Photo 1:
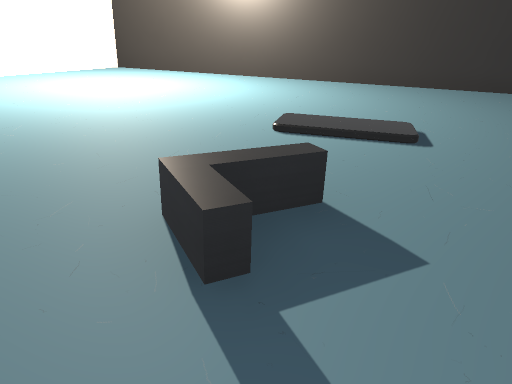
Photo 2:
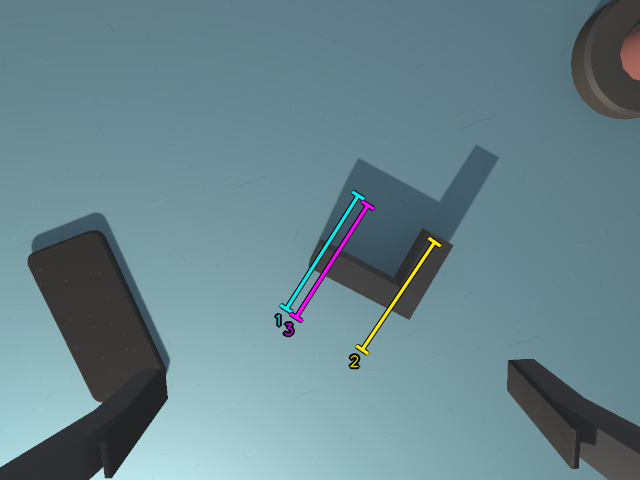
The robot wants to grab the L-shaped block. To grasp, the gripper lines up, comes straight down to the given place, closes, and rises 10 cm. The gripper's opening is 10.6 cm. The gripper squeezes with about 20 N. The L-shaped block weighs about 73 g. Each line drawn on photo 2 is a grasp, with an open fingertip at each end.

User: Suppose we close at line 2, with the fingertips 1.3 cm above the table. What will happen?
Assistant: A finger hits the L-shaped block on the way in.
